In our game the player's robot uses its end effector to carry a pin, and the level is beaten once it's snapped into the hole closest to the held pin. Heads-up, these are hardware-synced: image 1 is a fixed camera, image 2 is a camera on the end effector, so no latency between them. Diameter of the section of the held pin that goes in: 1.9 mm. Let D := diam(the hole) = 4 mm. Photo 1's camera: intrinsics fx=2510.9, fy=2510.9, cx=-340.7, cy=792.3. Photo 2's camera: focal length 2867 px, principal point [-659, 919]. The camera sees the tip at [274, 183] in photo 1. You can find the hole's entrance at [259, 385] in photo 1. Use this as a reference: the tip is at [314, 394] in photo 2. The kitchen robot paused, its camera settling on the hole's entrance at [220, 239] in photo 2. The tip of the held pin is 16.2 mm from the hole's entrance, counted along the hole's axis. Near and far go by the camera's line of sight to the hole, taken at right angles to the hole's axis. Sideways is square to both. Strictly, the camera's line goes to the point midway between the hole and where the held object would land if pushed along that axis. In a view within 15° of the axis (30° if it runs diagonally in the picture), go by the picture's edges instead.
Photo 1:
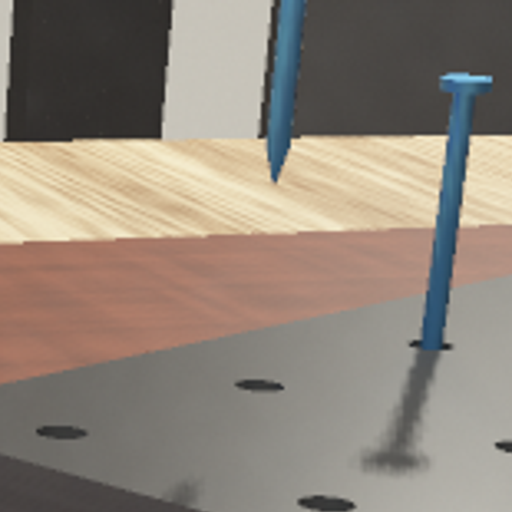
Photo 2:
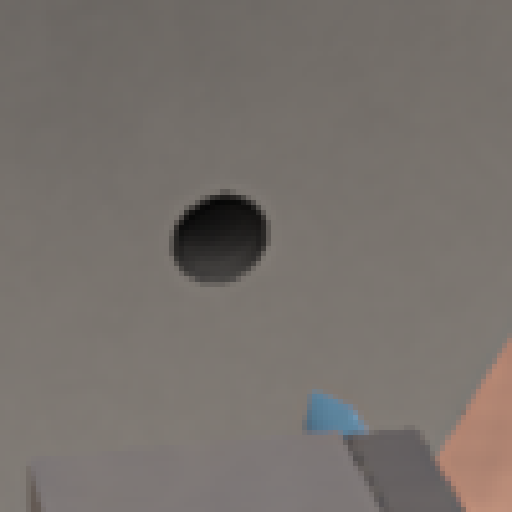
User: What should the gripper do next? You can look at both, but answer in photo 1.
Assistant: It's lined up and straight, so slide it straight in.
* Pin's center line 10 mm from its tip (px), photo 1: [288, 52]
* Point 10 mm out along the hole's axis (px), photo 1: [272, 262]
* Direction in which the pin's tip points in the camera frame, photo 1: [-0.01, 0.92, 0.39]
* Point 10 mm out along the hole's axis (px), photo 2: [266, 331]
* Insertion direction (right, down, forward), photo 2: [0.07, -0.55, 0.83]
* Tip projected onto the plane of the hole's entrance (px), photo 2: [233, 239]
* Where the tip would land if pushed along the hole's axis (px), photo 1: [252, 384]
